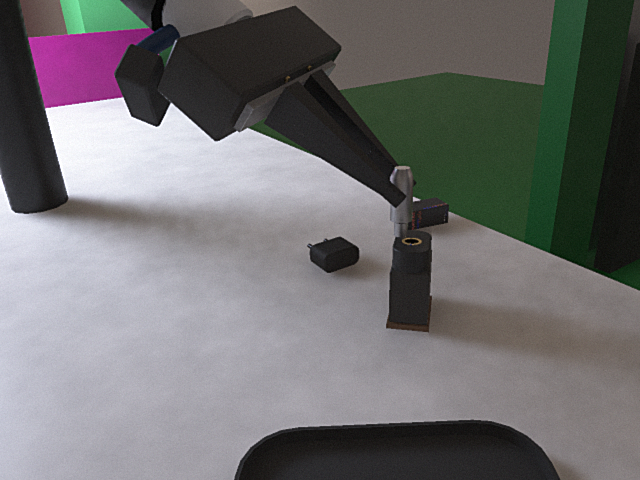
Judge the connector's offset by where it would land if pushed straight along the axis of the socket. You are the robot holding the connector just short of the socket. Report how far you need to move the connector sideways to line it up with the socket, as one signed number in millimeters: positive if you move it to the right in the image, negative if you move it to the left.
+8.6 mm
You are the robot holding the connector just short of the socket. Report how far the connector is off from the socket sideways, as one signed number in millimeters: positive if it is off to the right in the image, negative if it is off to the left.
-8.6 mm
